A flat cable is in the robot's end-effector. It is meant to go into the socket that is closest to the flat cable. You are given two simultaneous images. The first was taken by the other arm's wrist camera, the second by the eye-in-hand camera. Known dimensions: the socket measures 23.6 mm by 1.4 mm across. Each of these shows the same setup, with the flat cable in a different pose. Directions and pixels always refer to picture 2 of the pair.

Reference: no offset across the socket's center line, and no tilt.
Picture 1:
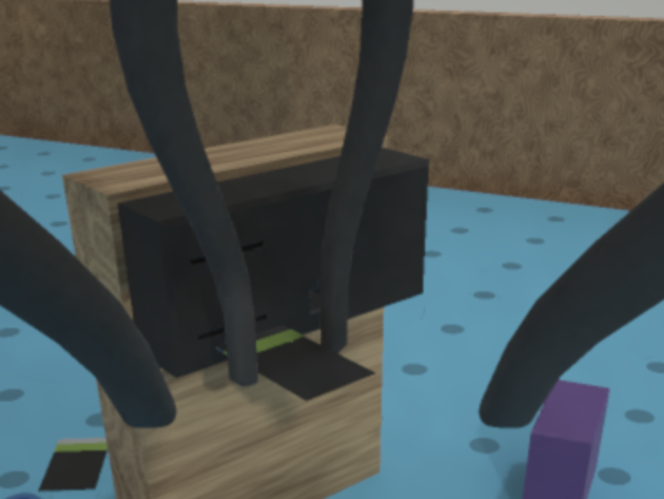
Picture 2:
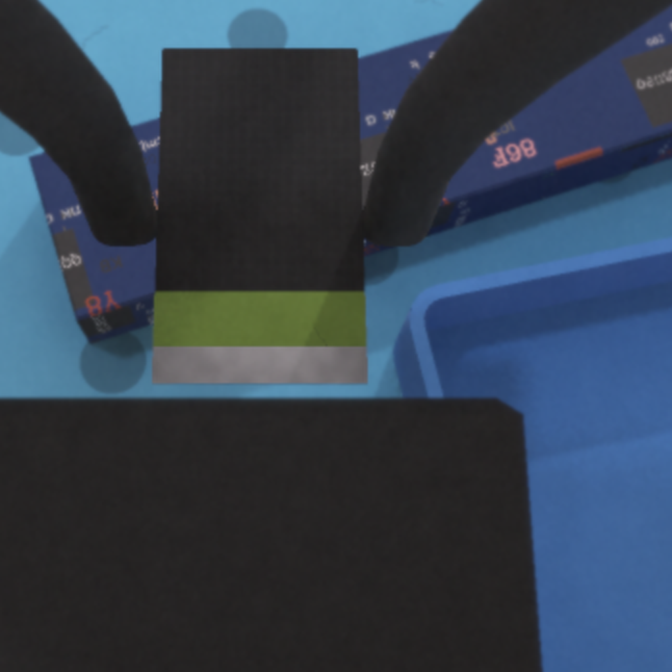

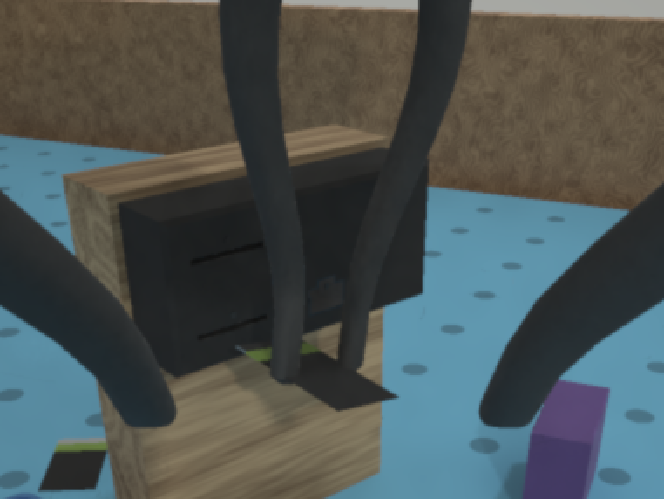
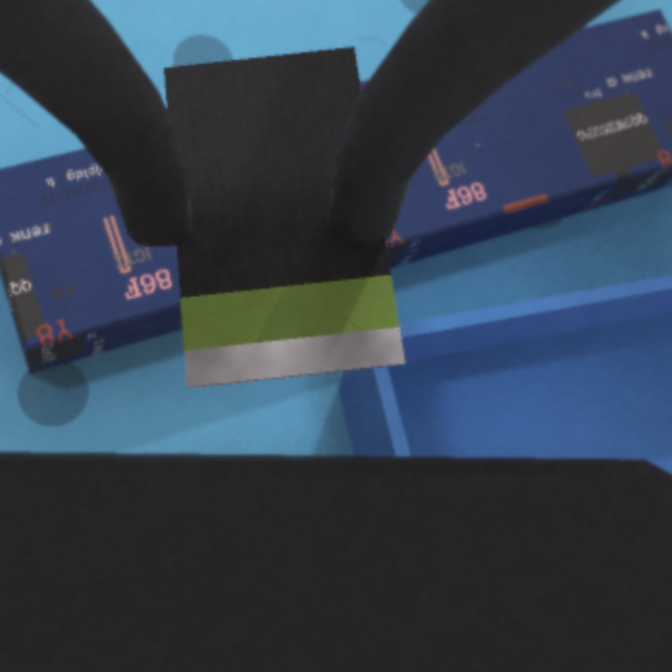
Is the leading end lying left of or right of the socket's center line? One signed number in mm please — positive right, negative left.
-1.9
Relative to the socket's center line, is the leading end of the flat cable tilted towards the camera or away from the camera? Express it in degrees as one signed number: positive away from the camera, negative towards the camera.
-5
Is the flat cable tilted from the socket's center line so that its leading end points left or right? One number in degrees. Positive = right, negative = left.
5
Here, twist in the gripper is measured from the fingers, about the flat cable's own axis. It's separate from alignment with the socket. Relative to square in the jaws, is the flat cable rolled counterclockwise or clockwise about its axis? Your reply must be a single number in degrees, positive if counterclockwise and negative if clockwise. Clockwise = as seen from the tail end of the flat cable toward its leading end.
-3
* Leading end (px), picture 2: (295, 375)
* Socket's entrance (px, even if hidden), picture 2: (318, 512)

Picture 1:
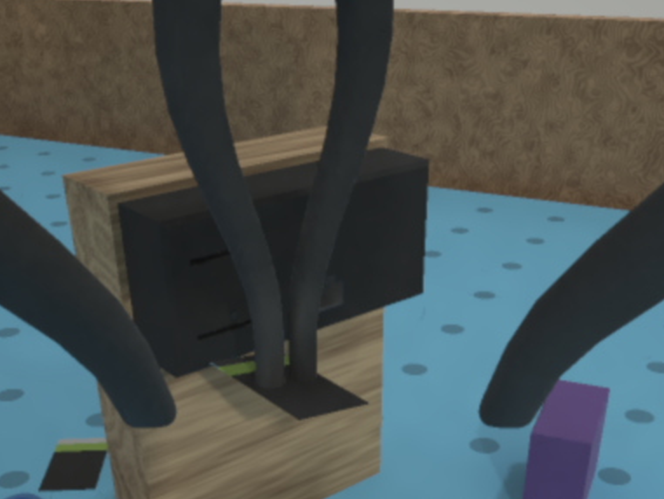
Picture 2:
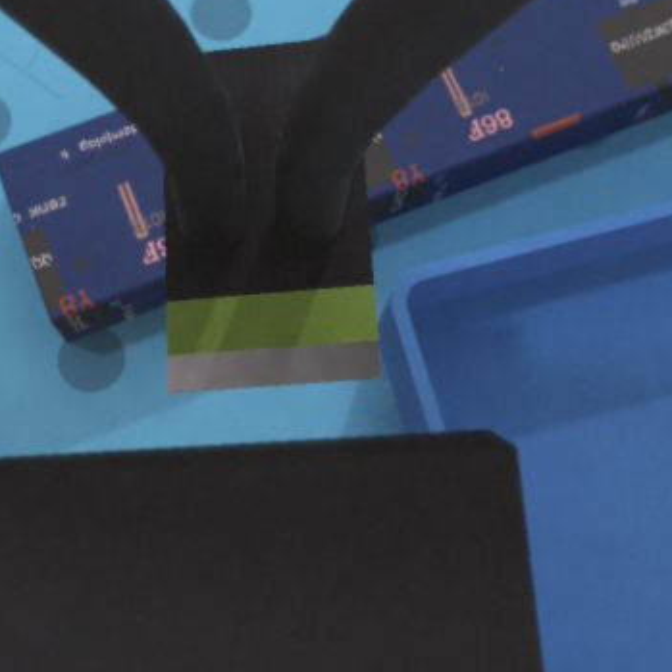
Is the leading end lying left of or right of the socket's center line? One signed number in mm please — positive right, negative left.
3.5
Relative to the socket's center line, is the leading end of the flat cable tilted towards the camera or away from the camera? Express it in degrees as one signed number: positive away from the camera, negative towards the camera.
0
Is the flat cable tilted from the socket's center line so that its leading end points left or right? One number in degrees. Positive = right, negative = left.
-1
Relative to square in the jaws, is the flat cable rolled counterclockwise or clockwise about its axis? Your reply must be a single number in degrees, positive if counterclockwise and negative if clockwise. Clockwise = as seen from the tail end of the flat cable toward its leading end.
-8
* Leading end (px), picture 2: (273, 385)
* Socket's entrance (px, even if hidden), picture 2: (244, 483)

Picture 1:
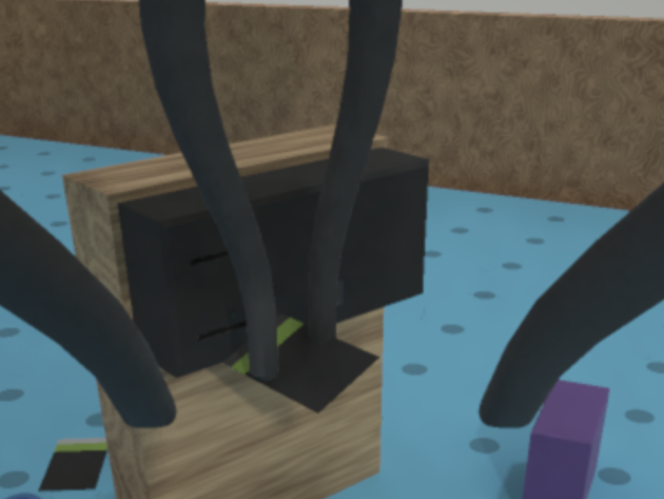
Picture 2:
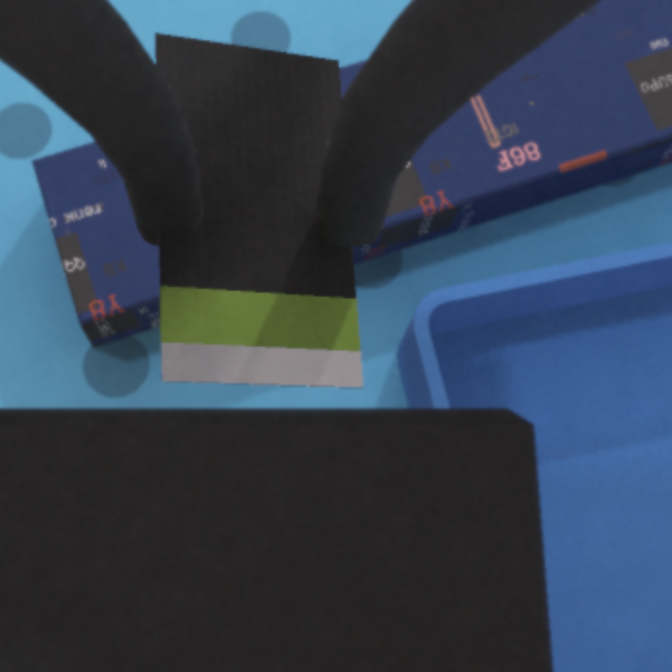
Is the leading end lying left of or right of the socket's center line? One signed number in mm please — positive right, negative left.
-0.1
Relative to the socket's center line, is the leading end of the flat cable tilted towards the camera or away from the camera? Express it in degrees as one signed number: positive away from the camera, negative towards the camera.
1
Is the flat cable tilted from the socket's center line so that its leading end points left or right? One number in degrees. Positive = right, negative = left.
3
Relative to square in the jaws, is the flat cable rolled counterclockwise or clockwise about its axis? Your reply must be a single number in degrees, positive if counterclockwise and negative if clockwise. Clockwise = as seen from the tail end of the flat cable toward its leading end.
21
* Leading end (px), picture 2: (265, 384)
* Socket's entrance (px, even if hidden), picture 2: (266, 469)
